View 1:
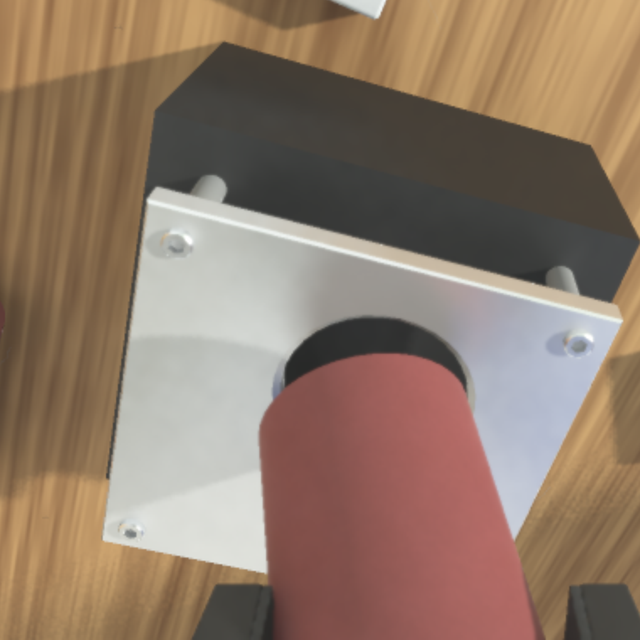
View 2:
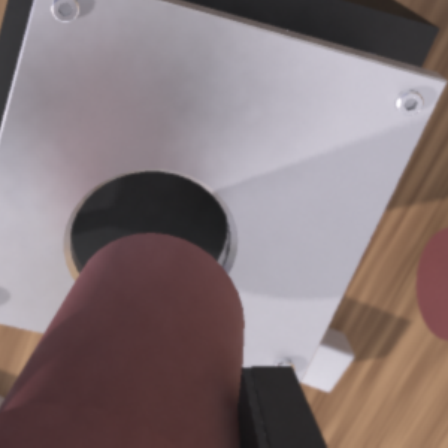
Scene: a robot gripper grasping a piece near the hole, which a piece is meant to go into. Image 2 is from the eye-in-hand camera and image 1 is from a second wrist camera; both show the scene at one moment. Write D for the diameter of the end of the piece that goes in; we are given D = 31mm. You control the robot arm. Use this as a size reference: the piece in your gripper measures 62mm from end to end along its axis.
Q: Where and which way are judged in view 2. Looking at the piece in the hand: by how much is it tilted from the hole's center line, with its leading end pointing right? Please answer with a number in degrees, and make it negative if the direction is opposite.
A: 11
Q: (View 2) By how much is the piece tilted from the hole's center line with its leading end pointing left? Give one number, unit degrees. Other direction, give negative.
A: -11
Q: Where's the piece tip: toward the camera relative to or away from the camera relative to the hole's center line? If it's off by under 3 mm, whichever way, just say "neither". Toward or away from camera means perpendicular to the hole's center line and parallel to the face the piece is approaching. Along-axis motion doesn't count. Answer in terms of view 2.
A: away
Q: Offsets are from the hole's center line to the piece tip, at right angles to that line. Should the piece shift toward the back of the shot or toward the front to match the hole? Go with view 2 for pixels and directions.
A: Toward the front
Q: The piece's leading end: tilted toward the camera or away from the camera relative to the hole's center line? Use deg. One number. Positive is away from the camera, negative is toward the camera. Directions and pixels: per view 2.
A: 14
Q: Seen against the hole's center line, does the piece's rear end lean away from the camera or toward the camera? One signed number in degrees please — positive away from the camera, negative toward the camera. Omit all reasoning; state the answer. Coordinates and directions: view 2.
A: -14
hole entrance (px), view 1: (373, 400)
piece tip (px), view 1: (365, 425)
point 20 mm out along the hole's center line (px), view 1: (365, 491)
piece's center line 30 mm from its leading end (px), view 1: (405, 631)
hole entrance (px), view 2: (150, 246)
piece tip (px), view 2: (156, 316)
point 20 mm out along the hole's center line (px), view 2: (158, 318)
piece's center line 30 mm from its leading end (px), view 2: (123, 424)
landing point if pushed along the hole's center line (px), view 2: (151, 271)
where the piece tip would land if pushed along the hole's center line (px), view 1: (371, 371)
